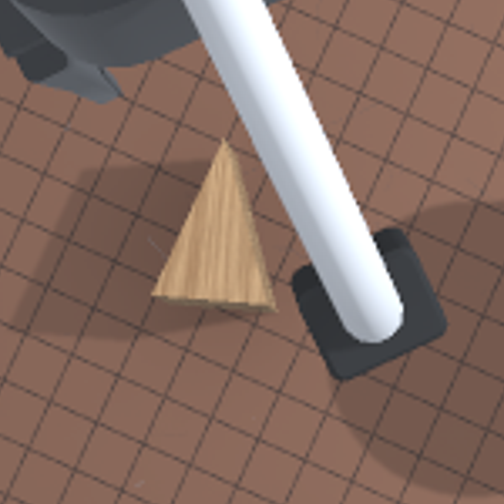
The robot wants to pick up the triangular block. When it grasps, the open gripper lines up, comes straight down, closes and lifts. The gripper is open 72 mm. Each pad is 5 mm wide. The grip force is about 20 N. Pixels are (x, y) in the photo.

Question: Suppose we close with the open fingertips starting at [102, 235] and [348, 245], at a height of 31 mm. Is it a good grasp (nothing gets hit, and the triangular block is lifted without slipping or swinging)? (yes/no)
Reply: yes
